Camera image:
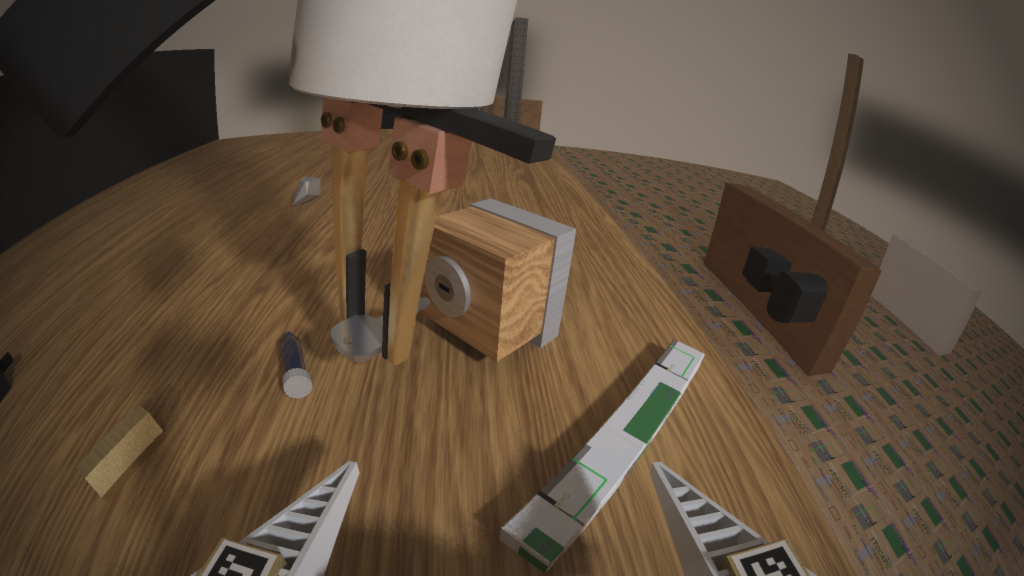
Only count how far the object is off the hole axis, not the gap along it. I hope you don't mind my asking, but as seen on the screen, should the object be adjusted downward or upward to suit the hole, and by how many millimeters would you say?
Upward, 2 mm

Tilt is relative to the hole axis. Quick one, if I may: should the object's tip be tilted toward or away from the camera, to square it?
Toward

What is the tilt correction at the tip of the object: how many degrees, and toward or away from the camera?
6° toward the camera

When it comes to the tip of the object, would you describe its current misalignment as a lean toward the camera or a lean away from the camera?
Away

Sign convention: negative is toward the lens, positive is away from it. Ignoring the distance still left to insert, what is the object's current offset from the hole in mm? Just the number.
2

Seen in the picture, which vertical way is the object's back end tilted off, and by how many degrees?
Down, 3°

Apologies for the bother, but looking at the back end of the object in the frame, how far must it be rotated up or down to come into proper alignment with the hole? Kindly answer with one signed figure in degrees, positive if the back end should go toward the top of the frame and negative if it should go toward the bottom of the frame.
+3°
